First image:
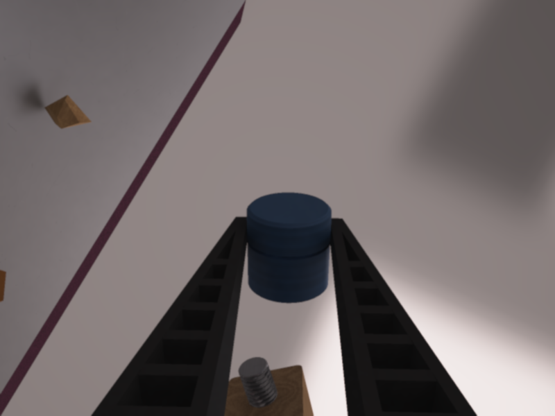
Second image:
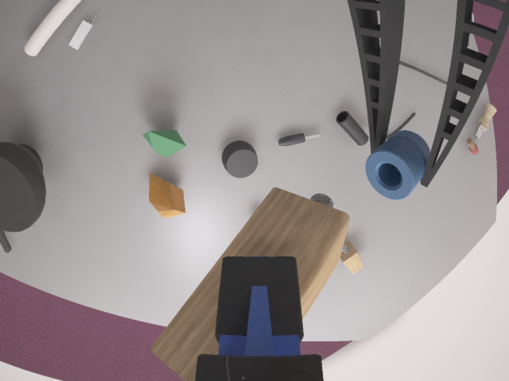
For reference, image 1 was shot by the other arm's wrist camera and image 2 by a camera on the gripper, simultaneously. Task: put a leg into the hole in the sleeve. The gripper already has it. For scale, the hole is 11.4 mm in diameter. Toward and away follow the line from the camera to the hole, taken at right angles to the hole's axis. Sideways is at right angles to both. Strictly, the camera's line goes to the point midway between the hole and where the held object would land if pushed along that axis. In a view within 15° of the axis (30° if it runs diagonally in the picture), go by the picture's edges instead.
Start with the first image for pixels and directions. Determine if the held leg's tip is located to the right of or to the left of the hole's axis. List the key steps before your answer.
Tip at (252,366), hole at (288,281)
Gap along the axis ≈ 31.2 mm
Pushed straight in, it lands at (251,281)
Its miss has a component of 36.7 px to the left
Scale that way ≈ 3.39 px/mm
Offset = 36.7 / 3.39 = 10.8 mm
So: left
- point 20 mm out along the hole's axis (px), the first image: (287,337)
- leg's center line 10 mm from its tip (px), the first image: (261,390)
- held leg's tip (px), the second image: (323,203)
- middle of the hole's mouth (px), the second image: (388,176)
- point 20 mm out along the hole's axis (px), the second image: (364,202)
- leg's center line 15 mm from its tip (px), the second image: (304,232)
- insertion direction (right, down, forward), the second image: [0.75, -0.53, 0.40]
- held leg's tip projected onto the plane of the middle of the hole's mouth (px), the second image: (367,164)

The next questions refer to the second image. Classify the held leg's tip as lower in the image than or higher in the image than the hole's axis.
higher

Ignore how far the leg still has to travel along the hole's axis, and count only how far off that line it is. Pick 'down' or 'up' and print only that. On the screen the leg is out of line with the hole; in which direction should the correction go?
down

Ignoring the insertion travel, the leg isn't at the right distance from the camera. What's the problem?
It's too far from the camera.
